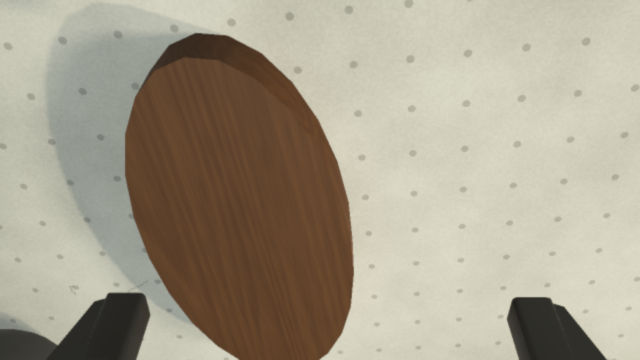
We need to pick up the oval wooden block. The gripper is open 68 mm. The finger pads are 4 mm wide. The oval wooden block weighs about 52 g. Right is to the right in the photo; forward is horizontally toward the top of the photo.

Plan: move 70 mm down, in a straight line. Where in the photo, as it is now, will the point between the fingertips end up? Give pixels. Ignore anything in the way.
(329, 117)

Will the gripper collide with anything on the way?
Yes.

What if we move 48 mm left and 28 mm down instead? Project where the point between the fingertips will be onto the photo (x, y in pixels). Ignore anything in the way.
(119, 209)

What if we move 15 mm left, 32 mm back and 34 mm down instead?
(270, 287)
